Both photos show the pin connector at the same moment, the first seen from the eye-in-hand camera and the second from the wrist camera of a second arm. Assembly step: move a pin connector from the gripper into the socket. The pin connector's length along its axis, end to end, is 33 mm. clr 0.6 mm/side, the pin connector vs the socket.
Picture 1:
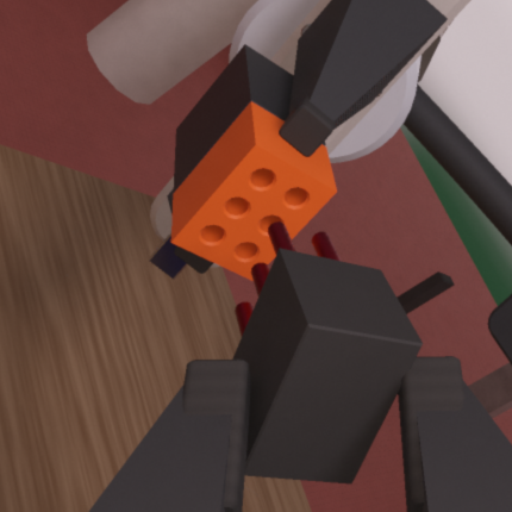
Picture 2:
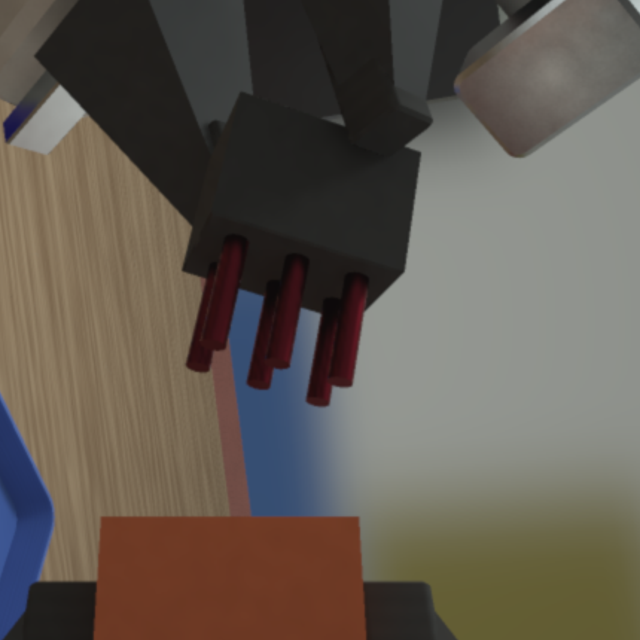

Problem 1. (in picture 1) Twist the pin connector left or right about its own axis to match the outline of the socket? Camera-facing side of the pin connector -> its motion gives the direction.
right

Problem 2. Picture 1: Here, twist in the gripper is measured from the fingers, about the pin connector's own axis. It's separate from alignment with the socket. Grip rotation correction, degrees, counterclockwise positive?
+23°

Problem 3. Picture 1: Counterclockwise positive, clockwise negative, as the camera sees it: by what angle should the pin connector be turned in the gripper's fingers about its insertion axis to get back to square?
23°
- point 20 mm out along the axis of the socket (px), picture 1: (260, 290)
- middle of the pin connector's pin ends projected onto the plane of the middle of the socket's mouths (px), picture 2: (270, 535)
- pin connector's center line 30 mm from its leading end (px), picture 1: (326, 395)
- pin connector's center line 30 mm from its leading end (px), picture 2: (307, 173)

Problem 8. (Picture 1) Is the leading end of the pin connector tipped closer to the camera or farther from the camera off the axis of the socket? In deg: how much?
farther, 9°

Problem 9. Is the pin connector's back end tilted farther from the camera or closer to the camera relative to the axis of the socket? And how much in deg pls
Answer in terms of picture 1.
closer, 9°
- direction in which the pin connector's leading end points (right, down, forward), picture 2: [-0.20, 0.88, -0.42]
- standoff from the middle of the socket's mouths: 19.6 mm
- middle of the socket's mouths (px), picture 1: (254, 217)
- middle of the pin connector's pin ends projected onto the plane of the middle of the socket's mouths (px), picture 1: (273, 203)
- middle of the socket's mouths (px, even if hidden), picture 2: (229, 537)

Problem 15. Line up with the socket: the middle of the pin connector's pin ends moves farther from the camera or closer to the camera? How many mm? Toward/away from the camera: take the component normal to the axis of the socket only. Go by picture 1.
farther, 2.7 mm
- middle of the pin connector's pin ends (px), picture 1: (282, 274)
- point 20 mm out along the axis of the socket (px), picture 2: (229, 375)
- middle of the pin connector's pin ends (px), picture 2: (267, 374)

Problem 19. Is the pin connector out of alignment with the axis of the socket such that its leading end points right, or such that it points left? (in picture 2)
left
